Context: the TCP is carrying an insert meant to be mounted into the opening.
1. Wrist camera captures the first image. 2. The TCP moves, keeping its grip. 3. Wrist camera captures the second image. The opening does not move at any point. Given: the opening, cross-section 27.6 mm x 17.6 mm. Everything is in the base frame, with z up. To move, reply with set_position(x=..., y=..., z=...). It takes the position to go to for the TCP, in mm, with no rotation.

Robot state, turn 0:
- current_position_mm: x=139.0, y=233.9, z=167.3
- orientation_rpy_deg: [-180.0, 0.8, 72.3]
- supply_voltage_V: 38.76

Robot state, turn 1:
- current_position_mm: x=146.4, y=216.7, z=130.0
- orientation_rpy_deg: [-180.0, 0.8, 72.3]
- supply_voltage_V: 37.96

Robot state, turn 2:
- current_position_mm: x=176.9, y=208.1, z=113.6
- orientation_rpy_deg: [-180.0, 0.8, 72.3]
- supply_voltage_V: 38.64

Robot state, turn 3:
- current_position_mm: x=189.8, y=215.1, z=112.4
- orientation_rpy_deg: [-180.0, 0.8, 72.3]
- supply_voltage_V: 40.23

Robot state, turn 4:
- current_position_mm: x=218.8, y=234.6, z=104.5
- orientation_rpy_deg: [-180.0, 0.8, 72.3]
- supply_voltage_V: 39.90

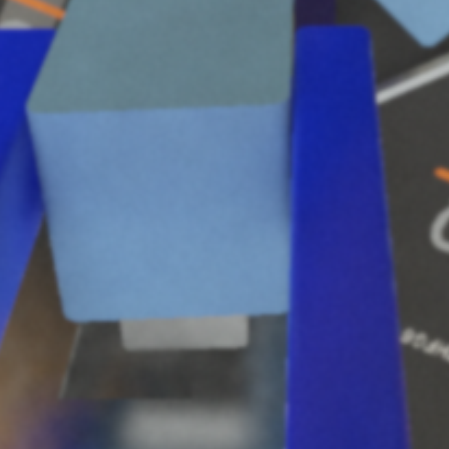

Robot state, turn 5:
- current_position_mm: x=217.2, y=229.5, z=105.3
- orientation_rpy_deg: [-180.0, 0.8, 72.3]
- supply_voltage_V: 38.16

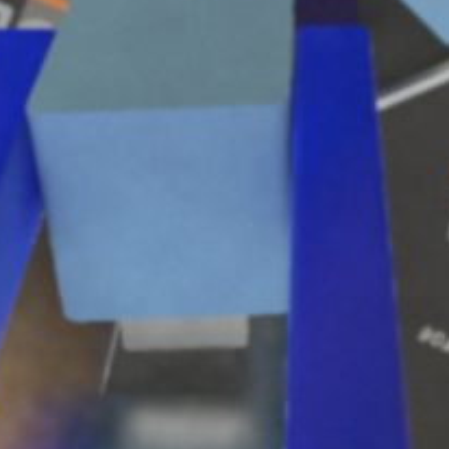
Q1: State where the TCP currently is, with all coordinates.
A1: x=217.2, y=229.5, z=105.3
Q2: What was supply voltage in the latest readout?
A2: 38.16 V
